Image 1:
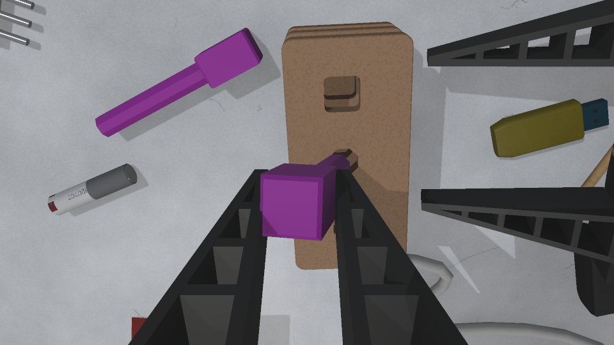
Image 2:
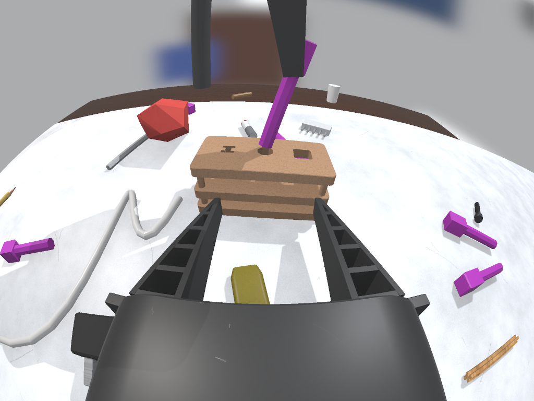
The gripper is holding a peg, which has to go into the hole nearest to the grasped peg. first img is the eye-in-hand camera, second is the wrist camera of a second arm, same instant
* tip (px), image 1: (337, 166)
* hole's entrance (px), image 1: (343, 162)
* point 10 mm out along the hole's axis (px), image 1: (345, 172)
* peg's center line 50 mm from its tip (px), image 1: (313, 187)
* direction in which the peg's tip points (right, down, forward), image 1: [0.20, -0.13, 0.97]
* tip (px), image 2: (265, 145)
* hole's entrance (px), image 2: (265, 151)
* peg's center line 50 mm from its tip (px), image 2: (289, 80)
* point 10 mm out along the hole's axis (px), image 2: (266, 138)
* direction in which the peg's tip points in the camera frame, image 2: [-0.33, 0.80, 0.50]
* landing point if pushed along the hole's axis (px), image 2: (264, 149)
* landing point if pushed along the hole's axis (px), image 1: (336, 163)
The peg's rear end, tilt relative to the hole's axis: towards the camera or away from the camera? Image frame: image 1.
towards
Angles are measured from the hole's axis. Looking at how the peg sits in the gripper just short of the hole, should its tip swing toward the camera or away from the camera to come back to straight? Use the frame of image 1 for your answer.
Its tip should swing 17° toward the camera.
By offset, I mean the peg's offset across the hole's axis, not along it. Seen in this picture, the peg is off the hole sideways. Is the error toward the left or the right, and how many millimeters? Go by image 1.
Toward the left, 2.8 mm
